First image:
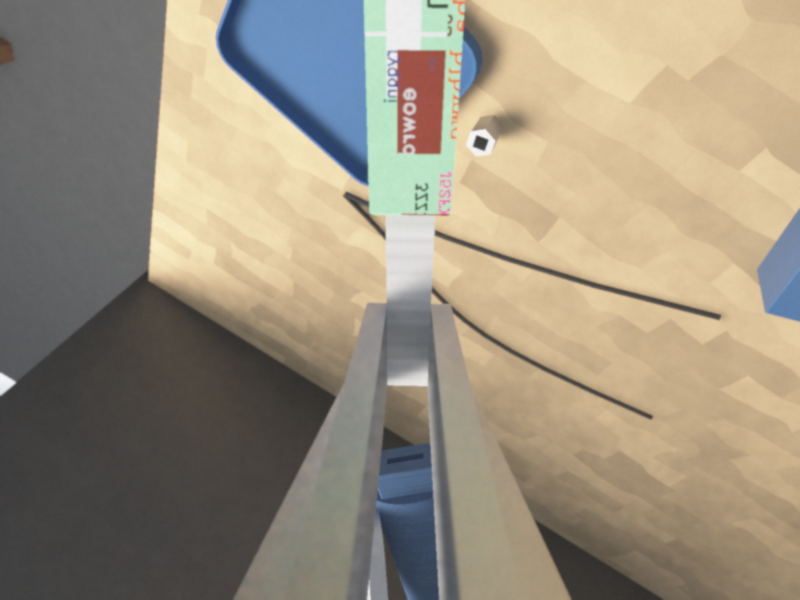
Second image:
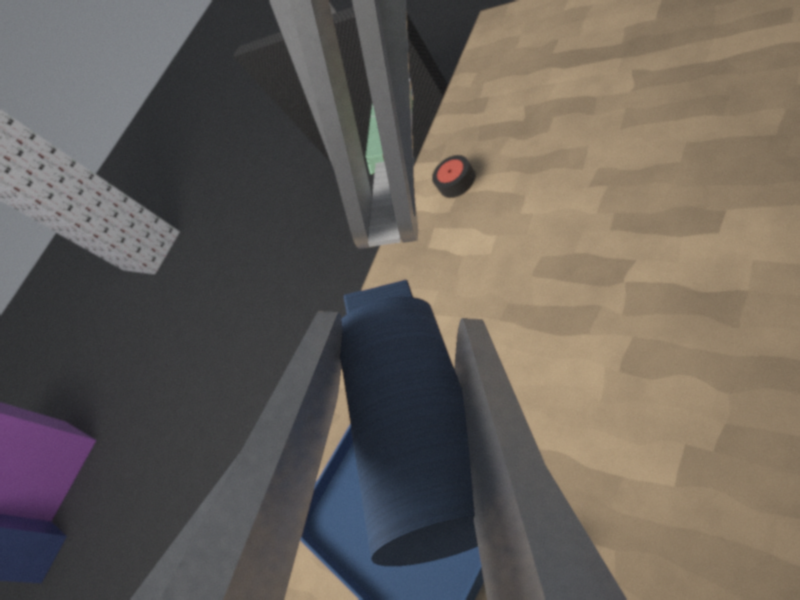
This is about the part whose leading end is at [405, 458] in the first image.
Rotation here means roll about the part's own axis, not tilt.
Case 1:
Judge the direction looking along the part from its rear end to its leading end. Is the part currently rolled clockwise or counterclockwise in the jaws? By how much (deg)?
11 degrees counterclockwise
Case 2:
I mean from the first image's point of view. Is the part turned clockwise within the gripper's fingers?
yes
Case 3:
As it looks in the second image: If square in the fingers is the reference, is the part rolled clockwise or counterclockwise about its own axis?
counterclockwise
